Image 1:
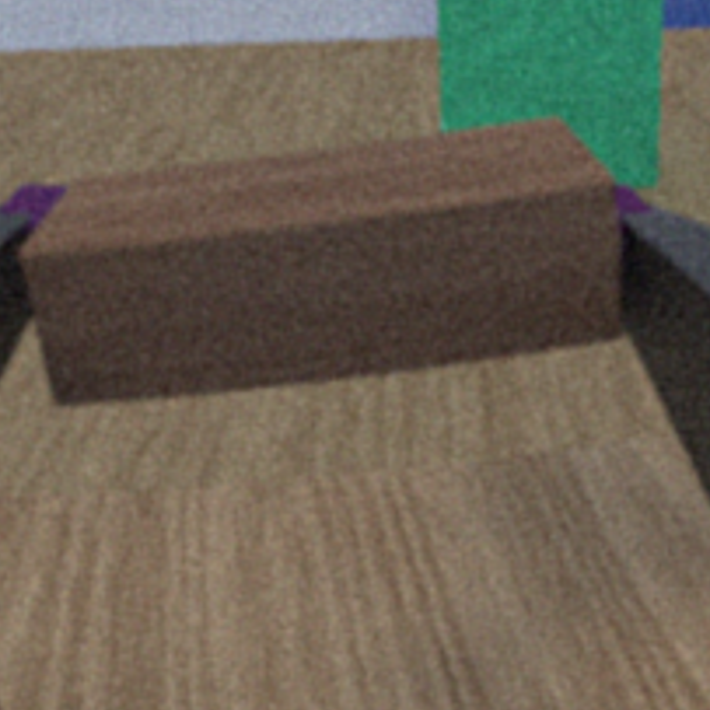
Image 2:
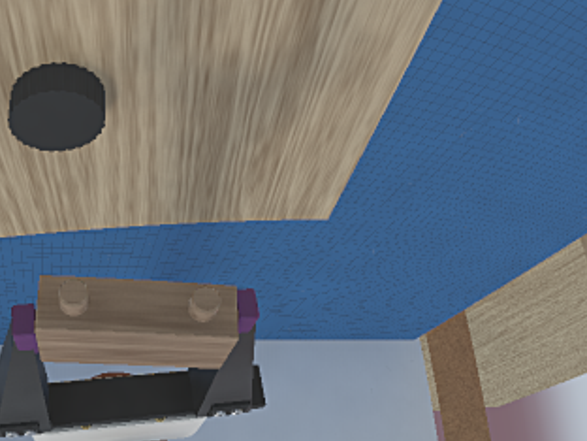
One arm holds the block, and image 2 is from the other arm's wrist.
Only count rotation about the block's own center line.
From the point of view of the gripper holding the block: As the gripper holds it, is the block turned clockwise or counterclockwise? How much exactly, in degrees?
8° counterclockwise
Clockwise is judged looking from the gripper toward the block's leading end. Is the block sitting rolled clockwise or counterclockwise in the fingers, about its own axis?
Counterclockwise
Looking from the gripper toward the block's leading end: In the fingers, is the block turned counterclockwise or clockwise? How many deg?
8° counterclockwise
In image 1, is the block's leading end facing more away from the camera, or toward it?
Away
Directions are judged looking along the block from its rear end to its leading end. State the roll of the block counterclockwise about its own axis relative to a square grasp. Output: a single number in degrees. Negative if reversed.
8
